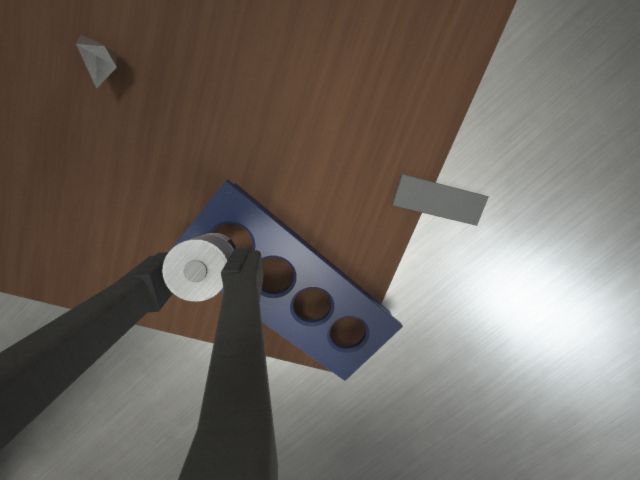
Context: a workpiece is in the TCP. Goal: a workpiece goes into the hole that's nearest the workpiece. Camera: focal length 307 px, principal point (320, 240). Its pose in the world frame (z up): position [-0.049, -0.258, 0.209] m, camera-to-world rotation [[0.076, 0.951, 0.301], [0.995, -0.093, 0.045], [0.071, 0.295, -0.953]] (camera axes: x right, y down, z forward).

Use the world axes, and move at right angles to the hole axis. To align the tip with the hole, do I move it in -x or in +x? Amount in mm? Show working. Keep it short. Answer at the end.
Move right ≈ 5.1 mm, along [0.08, 1.00, 0.00]
Move down in the image ≈ 0.1 mm, along [1.00, -0.08, 0.00]
x: 5.1 × 0.08 + 0.1 × 1.0 = 0.5 mm
Answer: 0.5 mm +x

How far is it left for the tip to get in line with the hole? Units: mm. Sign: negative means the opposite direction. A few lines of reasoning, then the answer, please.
Tip at (214, 255), hole at (230, 244)
Gap along the axis ≈ 19.6 mm
Pushed straight in, it lands at (222, 244)
Its miss has a component of 8.2 px left
Scale that way ≈ 1.61 px/mm
Offset = 8.2 / 1.61 = 5.1 mm
Answer: -5.1

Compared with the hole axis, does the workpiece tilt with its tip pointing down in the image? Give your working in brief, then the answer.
Tip at (214, 255)
50 mm back along its center line: (195, 270)
If it were straight, that would be at (183, 296)
The difference has a component of 24.2 px up in the image
At about 2.23 px/mm, that's 24.2 / 2.23 = 10.9 mm
Its tail end leans asin(10.9 / 50) = 13° that way, so its tip points down in the image
Answer: Yes

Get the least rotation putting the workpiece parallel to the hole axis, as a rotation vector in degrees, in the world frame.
[8, 12, 0]

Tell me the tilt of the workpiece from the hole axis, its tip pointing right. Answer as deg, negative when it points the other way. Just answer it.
-7

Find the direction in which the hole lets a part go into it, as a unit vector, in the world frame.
[0.00, 0.00, -1.00]

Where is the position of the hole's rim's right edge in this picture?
(252, 244)

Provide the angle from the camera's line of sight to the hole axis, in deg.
22

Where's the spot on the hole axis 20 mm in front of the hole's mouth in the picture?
(223, 255)

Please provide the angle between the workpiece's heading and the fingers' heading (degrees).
20
